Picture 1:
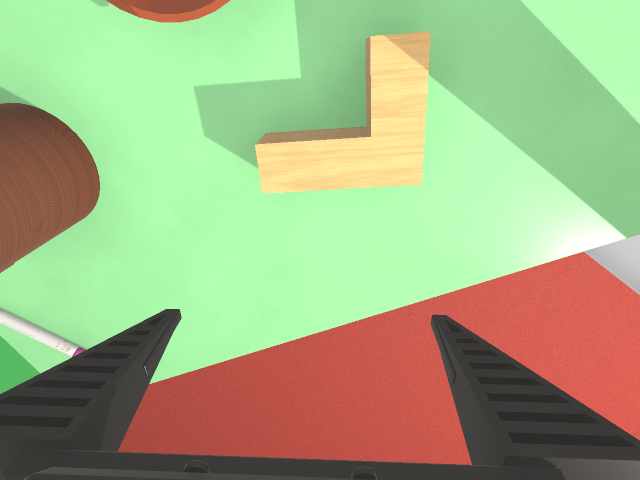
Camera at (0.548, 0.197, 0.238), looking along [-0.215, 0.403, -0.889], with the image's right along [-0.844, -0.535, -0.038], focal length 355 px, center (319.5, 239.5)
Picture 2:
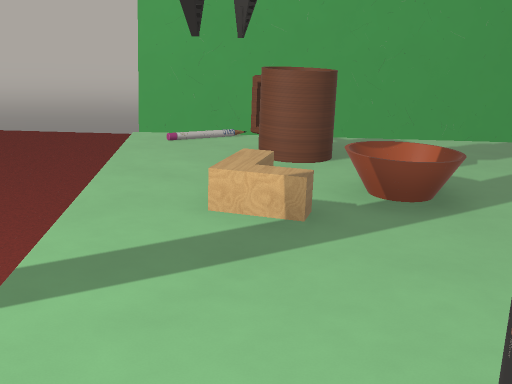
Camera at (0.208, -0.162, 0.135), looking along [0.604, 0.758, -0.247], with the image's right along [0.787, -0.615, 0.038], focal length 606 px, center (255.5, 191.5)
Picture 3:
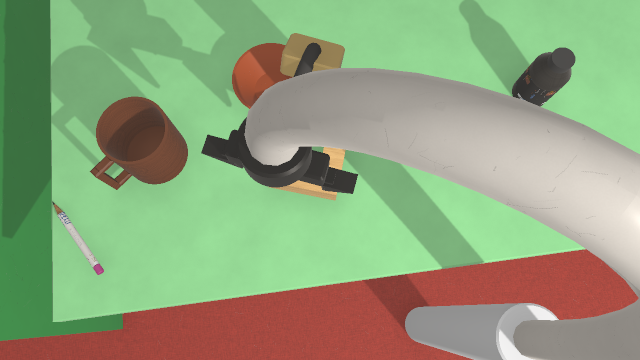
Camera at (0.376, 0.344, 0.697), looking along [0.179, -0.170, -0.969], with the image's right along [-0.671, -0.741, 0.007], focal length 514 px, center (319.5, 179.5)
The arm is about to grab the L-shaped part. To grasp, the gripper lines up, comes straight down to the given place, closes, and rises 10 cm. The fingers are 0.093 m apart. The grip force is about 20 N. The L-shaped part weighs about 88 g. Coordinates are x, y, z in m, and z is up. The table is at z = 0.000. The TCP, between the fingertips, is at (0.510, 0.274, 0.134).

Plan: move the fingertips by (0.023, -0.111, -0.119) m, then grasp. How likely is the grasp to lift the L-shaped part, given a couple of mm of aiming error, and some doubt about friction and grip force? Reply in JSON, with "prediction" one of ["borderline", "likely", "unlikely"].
{"prediction": "unlikely"}

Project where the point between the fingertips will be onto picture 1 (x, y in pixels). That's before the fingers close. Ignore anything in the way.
(393, 15)

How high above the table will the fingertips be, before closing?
0.015 m

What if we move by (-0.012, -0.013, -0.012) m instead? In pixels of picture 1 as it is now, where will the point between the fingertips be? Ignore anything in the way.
(351, 288)

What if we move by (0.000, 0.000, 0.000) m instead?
(304, 316)

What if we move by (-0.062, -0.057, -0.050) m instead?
(488, 225)

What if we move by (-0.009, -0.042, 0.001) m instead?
(395, 246)
